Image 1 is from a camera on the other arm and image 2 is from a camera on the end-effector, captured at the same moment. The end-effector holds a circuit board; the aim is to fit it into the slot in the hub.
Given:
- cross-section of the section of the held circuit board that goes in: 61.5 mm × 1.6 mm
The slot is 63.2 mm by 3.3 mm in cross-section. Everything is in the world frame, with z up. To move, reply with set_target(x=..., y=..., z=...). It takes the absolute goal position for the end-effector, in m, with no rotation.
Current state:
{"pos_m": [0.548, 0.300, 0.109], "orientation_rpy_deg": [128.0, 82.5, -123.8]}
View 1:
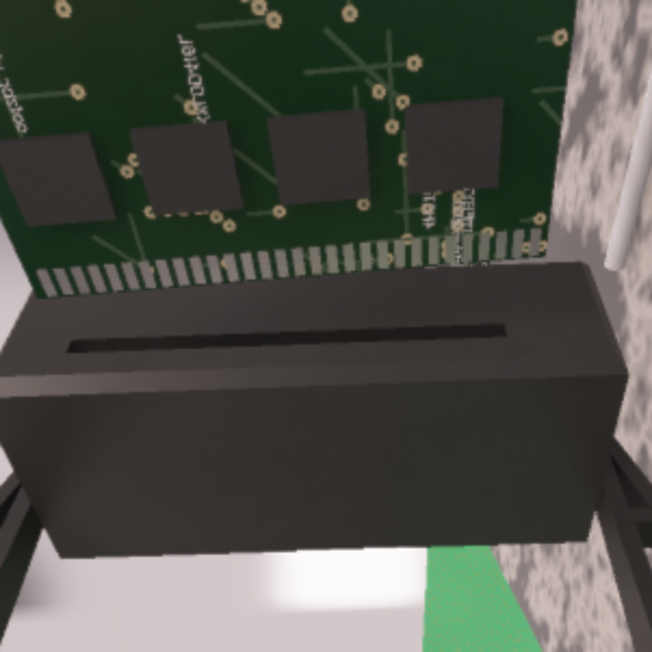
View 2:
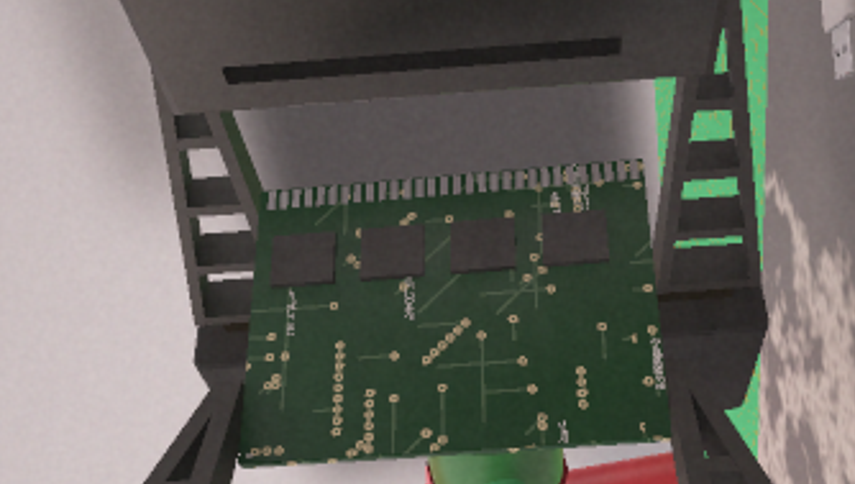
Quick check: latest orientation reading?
[128.0, 82.5, -123.8]
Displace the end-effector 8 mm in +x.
set_target(x=0.556, y=0.300, z=0.109)
